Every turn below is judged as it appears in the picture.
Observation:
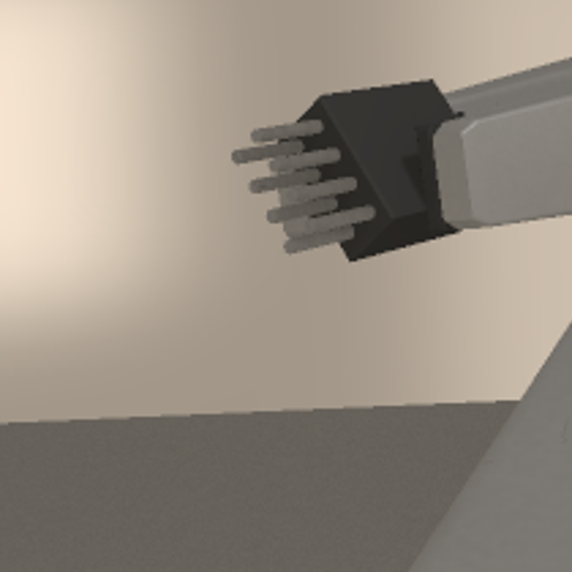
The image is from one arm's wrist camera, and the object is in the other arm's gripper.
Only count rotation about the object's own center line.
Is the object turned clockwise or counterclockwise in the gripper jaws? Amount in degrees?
Counterclockwise, 31 deg
